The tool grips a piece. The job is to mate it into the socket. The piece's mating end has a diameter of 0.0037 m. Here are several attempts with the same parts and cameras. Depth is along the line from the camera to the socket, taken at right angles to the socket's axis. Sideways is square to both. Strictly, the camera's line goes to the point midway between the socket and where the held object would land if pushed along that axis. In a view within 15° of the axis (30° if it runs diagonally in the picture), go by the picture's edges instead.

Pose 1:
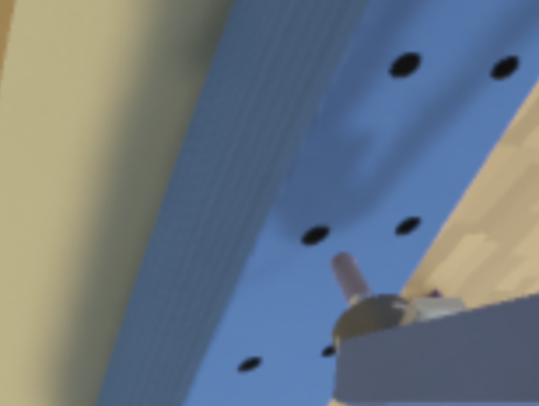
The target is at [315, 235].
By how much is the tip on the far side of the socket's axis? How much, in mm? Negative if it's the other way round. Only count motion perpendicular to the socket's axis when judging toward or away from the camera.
+0.9

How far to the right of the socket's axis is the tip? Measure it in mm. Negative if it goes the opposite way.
+1.4

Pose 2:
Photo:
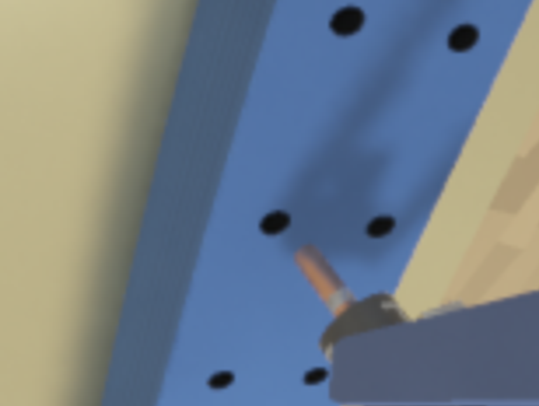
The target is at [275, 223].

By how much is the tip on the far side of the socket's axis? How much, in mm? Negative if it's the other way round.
+2.5

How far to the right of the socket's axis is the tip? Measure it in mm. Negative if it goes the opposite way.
+1.8

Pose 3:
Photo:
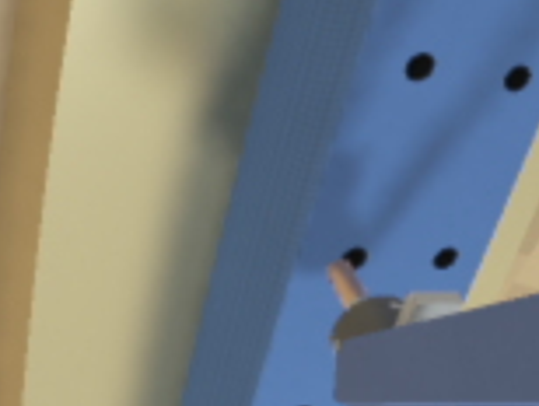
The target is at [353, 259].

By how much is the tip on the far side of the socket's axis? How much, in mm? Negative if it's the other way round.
-4.9

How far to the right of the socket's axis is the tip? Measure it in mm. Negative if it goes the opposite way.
-2.6

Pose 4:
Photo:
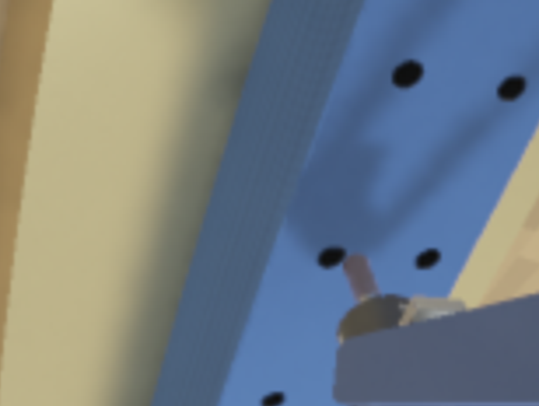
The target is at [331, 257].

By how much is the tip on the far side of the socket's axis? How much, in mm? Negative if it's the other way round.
-1.7

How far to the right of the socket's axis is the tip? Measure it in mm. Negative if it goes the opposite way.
+2.6

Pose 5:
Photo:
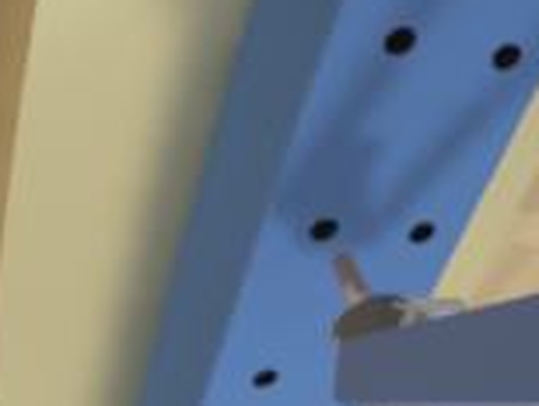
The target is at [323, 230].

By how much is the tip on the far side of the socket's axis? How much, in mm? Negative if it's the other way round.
+1.1

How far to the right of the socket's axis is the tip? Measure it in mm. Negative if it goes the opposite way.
+0.3

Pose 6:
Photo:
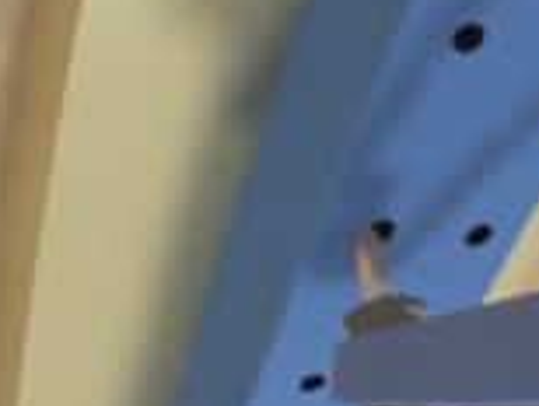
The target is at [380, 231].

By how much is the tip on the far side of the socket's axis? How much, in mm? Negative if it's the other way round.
-2.2

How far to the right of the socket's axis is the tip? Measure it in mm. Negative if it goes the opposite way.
-2.4

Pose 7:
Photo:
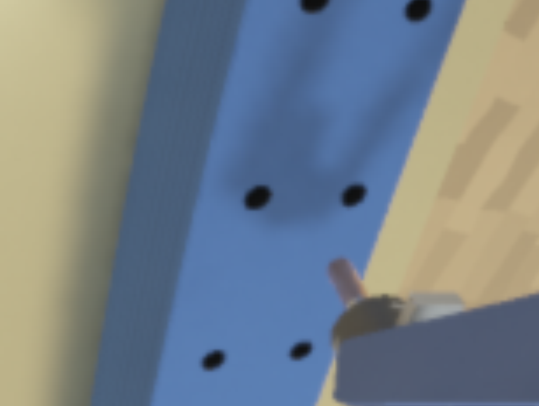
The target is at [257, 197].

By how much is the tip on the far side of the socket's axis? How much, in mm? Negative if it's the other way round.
+6.5

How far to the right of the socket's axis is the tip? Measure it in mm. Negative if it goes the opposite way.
+3.5

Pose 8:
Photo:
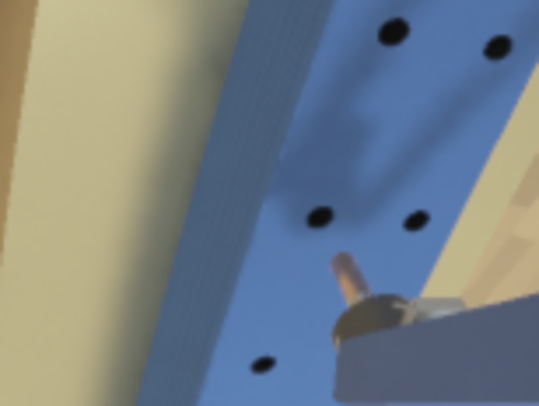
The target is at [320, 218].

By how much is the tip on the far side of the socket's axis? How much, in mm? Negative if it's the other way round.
0.0

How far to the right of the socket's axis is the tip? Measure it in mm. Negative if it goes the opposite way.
0.0
